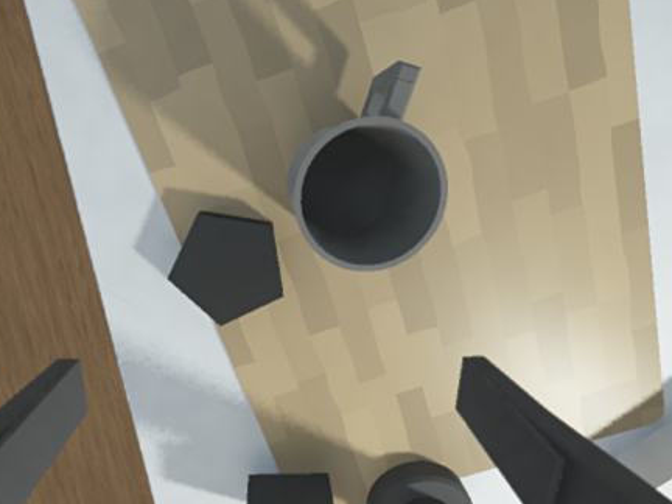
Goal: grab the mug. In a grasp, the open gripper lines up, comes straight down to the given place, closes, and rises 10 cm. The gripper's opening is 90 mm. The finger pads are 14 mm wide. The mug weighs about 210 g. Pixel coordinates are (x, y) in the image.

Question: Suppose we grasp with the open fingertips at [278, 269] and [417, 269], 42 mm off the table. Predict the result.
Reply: The fingers miss it, and close on air.
